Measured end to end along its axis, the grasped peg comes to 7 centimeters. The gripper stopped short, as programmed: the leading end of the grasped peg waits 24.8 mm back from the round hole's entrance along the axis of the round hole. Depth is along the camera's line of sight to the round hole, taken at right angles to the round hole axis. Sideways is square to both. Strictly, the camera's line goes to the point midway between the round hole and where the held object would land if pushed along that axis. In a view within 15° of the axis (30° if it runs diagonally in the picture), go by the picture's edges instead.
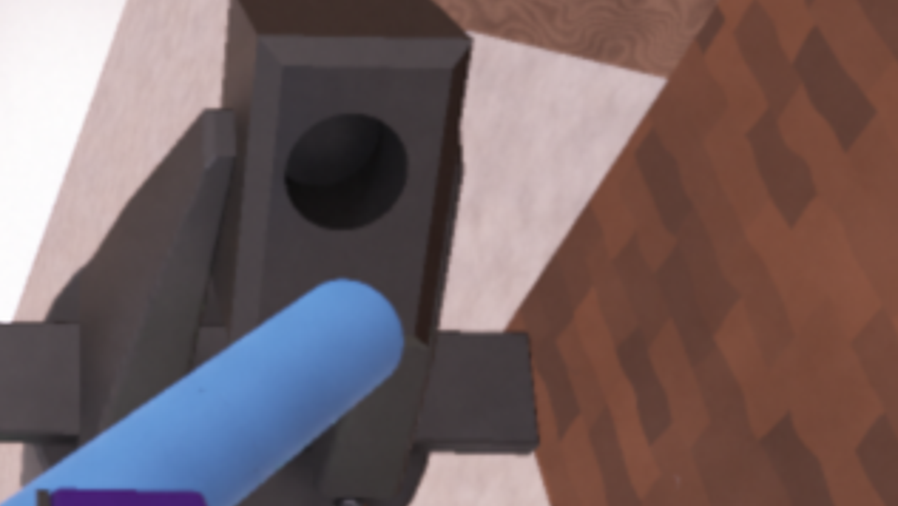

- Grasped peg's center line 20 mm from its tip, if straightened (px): (394, 437)
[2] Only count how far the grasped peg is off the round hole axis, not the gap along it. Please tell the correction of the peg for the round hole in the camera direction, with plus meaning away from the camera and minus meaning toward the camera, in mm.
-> -4 mm
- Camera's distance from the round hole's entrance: 17.1 cm
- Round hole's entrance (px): (346, 173)
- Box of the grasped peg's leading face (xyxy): [296, 280, 403, 387]
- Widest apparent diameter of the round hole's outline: 127 px
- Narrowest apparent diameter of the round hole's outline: 113 px
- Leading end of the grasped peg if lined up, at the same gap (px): (397, 261)
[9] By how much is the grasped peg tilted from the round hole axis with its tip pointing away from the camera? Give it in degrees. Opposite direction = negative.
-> 20
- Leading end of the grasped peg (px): (348, 334)
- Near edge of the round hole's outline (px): (320, 121)
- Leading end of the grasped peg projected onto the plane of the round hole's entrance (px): (305, 238)
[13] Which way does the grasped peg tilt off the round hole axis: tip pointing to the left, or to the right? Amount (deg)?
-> 28° right
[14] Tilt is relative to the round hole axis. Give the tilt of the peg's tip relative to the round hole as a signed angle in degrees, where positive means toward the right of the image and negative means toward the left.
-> +28°
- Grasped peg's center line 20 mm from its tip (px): (247, 411)
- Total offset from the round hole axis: 8 mm
